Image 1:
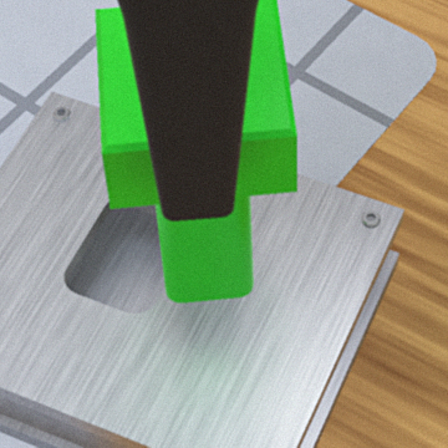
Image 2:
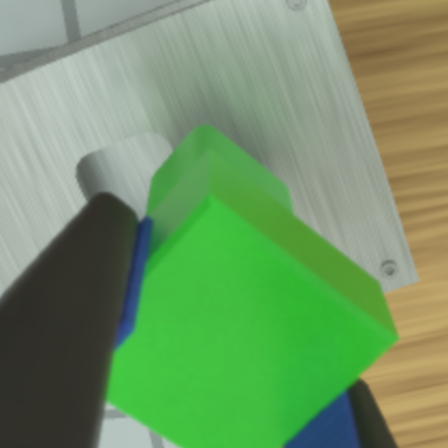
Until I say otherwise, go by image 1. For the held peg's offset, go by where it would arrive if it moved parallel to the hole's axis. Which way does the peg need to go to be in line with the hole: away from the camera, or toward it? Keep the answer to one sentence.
It needs to go away from the camera.
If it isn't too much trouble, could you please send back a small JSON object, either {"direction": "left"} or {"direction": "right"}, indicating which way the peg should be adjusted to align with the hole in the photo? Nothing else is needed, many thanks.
{"direction": "left"}
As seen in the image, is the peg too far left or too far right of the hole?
Too far right
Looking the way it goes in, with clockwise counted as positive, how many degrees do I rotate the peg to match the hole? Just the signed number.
+29
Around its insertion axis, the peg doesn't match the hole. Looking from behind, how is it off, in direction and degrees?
Counter-clockwise by 29°
